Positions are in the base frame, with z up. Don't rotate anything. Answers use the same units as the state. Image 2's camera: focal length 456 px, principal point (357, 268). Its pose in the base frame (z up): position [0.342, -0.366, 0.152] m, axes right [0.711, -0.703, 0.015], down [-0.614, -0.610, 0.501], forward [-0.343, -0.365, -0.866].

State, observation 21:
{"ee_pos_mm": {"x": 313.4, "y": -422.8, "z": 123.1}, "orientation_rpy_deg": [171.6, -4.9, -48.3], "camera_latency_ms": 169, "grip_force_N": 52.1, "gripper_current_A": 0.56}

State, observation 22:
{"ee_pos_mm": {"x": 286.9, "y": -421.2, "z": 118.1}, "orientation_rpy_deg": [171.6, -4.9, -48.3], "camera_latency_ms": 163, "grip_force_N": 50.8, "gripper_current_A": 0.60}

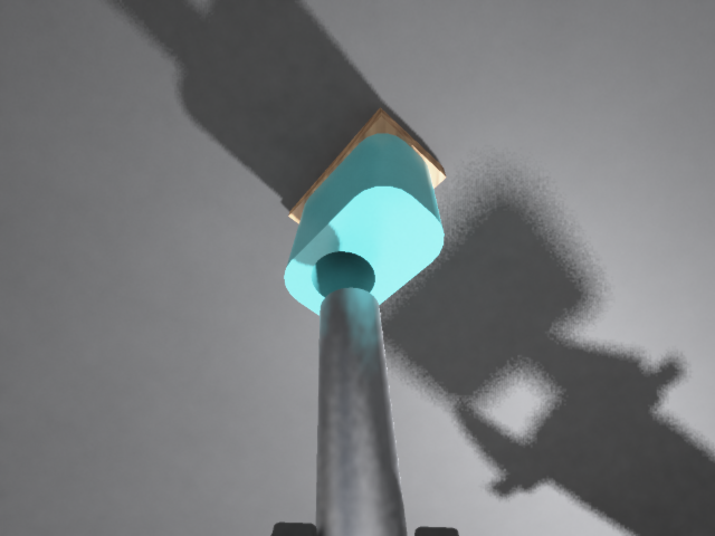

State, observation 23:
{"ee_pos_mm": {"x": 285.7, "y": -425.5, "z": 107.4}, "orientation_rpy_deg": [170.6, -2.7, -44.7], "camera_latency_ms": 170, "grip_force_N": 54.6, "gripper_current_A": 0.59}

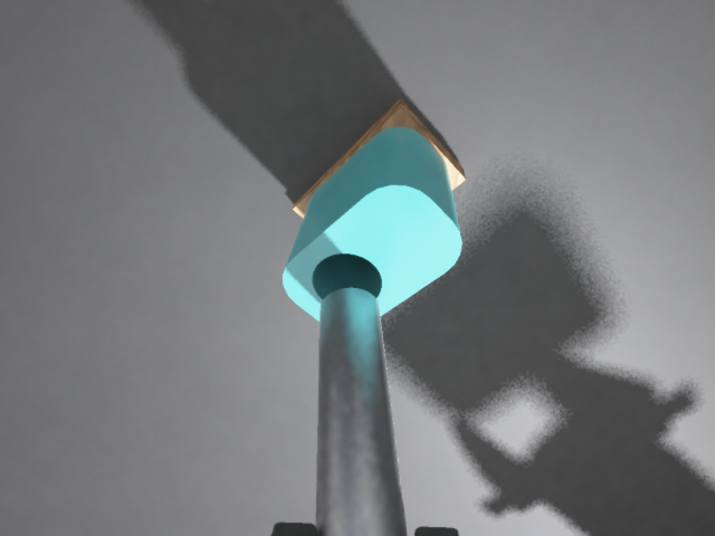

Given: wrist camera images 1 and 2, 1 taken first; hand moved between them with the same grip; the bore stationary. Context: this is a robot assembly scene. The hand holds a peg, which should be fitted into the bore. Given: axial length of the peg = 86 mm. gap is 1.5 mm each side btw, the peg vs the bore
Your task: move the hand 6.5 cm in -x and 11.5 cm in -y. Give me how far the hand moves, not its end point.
{"x": -65.0, "y": -115.0, "z": 0.0}
